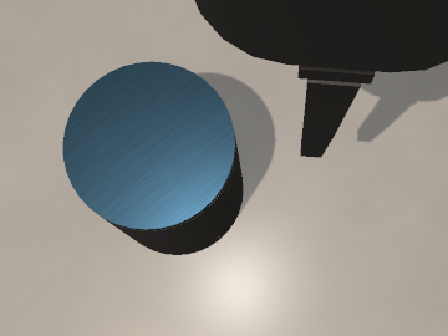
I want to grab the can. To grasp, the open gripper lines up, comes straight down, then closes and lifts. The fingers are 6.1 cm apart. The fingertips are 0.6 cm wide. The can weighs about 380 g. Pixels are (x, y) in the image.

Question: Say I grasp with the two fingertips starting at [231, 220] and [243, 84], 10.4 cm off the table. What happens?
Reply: It slips out as the fingers close.
